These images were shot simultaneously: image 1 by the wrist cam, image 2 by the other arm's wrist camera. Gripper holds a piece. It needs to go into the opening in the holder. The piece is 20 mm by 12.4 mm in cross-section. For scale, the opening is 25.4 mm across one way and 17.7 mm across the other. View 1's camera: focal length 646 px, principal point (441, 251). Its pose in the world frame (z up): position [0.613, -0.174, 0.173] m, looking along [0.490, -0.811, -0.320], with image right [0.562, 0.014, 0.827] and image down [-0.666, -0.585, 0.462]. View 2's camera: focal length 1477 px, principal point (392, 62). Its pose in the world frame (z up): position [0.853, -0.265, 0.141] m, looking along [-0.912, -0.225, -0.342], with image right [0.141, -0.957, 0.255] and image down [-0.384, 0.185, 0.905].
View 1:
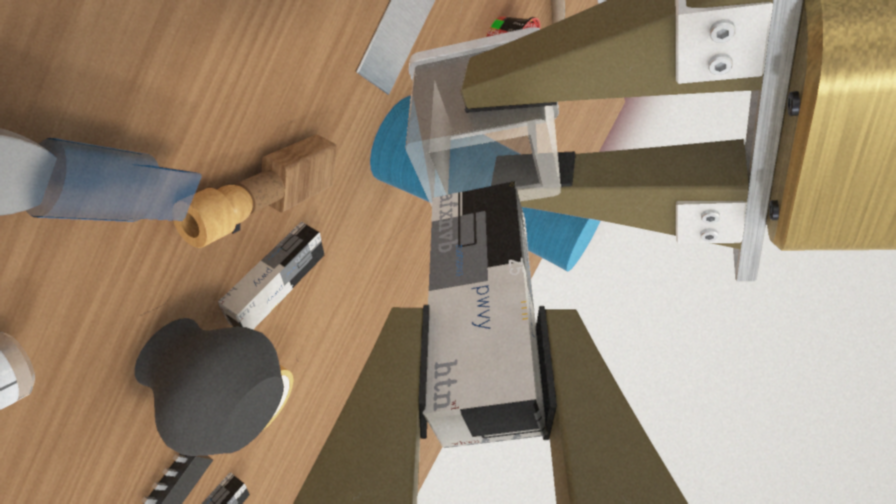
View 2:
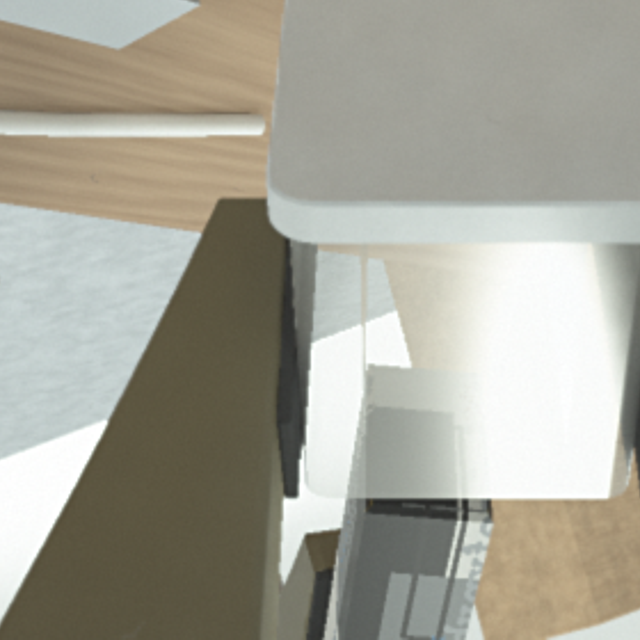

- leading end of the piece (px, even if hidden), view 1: (479, 206)

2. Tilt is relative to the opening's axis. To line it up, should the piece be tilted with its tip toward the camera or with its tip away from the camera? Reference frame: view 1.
Tilt it 8° with its tip toward the camera.

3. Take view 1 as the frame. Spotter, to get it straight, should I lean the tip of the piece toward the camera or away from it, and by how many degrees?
Toward the camera, 8°
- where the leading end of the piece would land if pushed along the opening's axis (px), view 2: (429, 334)
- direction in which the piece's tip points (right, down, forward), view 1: [0.02, -0.71, 0.70]
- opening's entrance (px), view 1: (485, 170)
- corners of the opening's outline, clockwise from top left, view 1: (428, 154), (528, 137), (539, 185), (447, 199)
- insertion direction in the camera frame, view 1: [0.04, -0.80, 0.60]
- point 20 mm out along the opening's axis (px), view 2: (454, 476)
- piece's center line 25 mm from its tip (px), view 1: (481, 283)
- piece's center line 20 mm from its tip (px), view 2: (402, 563)

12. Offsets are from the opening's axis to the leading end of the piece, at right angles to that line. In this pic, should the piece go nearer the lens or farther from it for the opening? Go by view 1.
Farther

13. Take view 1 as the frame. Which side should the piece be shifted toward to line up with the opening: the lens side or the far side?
the far side
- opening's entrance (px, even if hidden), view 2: (459, 341)

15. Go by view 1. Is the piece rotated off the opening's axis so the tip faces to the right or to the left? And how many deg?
2 degrees left
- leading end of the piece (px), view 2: (427, 434)
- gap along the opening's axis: 14.5 mm

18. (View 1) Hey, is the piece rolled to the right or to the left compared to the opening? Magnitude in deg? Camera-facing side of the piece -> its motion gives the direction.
0 degrees
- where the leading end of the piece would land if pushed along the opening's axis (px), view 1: (479, 163)

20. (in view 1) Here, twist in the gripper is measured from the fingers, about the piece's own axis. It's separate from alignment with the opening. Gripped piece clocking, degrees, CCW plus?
+15°

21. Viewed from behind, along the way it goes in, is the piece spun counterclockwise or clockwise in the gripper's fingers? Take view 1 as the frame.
counterclockwise

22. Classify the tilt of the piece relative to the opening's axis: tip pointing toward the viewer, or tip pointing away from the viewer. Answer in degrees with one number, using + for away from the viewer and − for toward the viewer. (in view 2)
4

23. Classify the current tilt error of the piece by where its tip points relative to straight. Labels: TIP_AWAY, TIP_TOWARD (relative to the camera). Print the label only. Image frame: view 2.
TIP_AWAY
